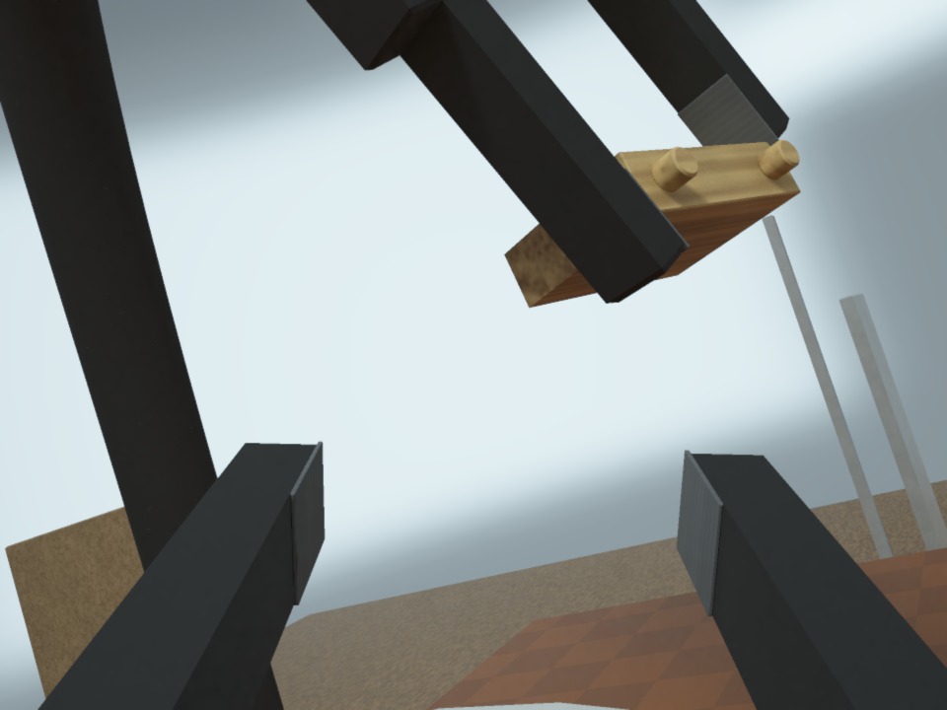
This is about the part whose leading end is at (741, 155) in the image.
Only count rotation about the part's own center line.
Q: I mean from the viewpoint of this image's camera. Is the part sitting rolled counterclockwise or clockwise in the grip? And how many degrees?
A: clockwise, 23°
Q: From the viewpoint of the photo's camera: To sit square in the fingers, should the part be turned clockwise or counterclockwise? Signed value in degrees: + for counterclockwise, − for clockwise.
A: 23
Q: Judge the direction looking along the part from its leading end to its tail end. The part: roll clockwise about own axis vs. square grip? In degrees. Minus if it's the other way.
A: 23
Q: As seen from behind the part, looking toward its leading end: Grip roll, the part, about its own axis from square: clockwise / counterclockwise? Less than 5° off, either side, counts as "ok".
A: counterclockwise
